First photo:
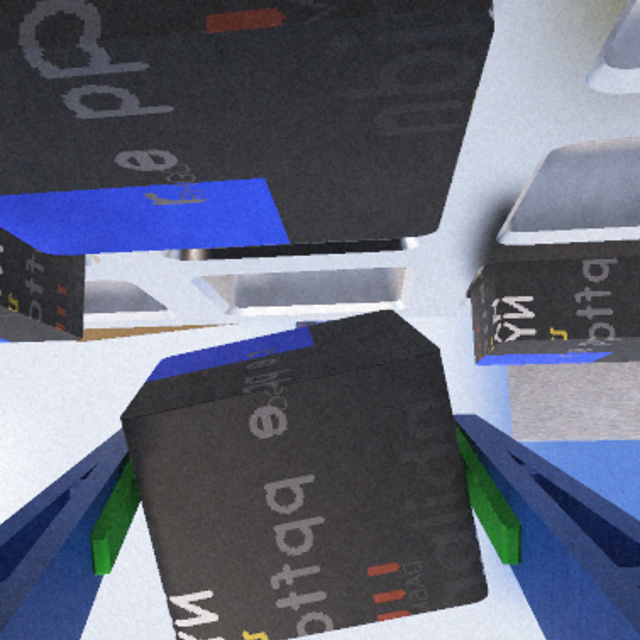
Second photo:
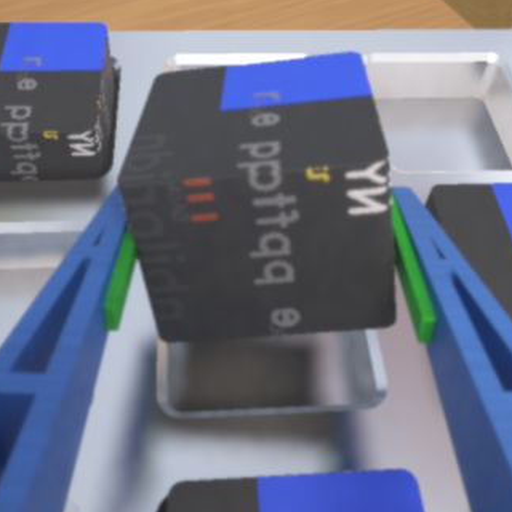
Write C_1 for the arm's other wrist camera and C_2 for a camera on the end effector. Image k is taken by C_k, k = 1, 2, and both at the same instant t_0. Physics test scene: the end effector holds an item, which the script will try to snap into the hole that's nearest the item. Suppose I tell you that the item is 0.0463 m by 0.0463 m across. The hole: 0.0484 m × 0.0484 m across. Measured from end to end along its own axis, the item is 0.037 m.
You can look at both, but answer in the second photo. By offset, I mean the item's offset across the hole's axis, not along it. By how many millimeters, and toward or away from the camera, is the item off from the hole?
1.1 mm toward the camera.
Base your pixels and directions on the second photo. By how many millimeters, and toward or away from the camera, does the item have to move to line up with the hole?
1.1 mm away from the camera.
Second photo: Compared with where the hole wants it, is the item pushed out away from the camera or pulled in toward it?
Pulled in
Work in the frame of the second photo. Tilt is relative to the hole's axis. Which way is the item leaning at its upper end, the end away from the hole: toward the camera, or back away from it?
Back away from it
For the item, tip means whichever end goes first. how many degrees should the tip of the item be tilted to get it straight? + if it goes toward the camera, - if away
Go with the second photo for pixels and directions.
-17°
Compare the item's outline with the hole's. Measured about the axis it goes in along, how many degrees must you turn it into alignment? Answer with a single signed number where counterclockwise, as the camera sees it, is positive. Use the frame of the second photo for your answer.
+5 degrees
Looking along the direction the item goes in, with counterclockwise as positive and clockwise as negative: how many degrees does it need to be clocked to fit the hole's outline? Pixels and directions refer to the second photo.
5°
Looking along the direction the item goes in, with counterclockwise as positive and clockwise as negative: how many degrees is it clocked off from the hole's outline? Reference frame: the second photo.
-5°
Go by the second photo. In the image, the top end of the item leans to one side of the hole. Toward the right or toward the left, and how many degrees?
Toward the left, 14°
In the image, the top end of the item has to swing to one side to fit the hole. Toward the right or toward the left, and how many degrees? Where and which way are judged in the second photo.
Toward the right, 14°
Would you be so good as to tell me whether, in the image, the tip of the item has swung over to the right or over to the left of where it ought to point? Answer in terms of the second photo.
It has swung 14° over to the right.
